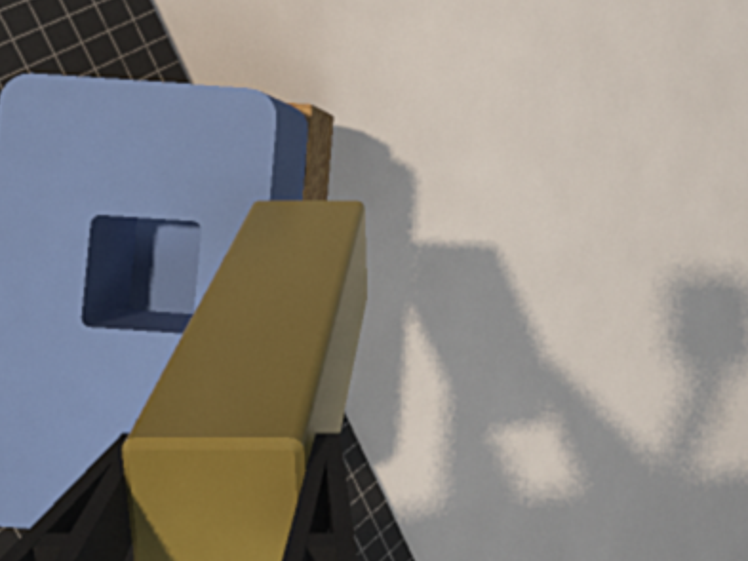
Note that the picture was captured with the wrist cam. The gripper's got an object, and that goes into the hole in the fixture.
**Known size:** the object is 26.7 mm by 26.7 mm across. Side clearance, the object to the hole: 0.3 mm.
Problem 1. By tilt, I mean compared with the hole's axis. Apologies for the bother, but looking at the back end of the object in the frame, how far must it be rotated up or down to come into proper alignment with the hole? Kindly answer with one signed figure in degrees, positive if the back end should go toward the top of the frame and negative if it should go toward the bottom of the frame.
+21.0°

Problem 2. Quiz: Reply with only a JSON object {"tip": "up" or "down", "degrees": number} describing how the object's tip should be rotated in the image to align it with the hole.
{"tip": "down", "degrees": 21.0}

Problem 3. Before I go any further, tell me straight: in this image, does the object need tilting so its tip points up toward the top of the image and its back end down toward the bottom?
No

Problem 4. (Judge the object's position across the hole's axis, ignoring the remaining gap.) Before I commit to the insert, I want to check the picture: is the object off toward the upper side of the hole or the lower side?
It's off toward the upper side in the picture.

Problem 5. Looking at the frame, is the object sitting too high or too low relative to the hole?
Too high

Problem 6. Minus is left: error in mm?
42 mm

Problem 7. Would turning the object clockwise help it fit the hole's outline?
Yes.

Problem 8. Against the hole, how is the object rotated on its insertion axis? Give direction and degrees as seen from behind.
Anticlockwise 3.8°

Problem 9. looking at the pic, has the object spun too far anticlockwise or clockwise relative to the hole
anticlockwise
